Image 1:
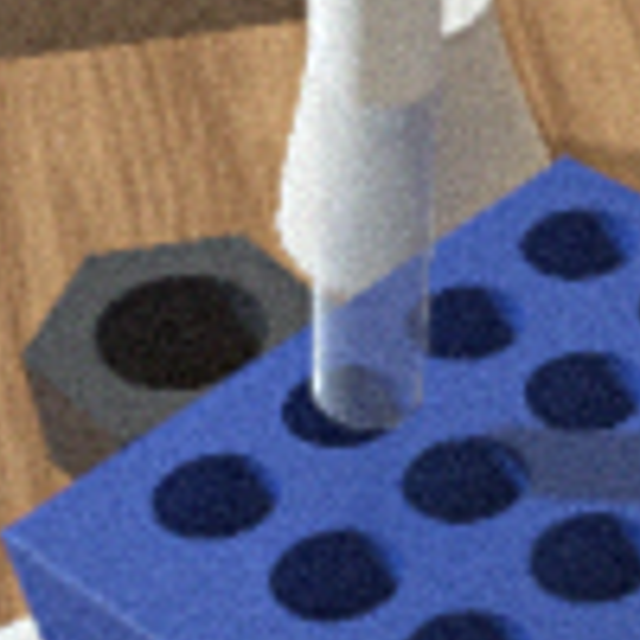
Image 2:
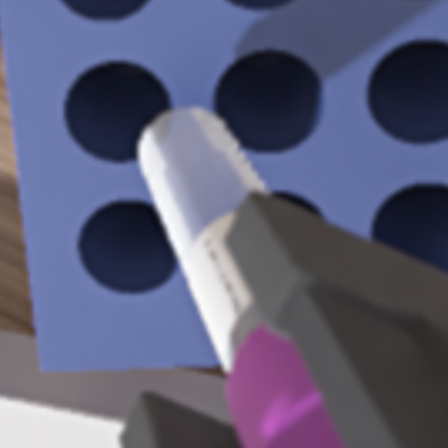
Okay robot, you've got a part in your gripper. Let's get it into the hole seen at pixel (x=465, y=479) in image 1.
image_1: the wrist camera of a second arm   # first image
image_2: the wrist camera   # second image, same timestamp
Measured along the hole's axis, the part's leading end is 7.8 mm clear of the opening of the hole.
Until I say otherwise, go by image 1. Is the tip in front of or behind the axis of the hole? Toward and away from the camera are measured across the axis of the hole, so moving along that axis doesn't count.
Behind

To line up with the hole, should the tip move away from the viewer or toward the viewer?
Toward

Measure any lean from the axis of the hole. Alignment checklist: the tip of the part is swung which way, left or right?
left

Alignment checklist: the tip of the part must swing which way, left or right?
right

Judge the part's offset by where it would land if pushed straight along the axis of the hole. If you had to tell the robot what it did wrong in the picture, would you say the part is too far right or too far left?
I'd say it's too far left.

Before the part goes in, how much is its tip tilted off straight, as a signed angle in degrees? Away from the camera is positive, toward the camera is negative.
+5°

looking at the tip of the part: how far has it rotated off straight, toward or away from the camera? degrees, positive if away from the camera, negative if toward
+5°
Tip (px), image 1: (369, 395)
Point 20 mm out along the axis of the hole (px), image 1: (442, 331)
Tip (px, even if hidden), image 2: (185, 150)
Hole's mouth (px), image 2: (268, 102)
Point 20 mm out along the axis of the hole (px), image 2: (274, 160)
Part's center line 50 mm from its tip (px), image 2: (264, 298)
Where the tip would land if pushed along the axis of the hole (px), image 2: (186, 128)
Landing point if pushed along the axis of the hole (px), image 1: (379, 451)

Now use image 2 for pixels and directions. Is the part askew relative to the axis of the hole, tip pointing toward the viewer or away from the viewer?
Away

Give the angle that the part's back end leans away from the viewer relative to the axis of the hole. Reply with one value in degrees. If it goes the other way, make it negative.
-5
